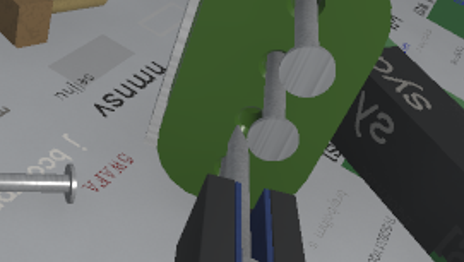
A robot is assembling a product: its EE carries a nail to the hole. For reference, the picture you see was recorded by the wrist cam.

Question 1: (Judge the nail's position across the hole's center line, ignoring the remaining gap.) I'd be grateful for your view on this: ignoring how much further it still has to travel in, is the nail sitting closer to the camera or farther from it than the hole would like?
closer

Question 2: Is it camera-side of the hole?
Yes.

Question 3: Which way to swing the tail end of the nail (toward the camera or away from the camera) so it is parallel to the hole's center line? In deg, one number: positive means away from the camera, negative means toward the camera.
-3.4

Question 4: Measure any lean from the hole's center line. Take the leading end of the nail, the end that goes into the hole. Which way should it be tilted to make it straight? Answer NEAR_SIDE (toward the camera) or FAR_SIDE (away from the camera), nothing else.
FAR_SIDE

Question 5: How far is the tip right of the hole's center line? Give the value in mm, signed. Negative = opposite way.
-2.9

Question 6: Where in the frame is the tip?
[237, 125]

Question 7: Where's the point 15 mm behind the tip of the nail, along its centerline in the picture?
[238, 173]

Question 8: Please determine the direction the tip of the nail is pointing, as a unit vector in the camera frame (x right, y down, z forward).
[0.00, -0.75, 0.66]

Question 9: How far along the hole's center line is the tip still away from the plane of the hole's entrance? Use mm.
11.1 mm

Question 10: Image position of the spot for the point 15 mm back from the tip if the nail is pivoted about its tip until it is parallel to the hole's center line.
[232, 169]

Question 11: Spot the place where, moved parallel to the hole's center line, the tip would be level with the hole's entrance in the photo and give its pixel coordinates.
[241, 97]
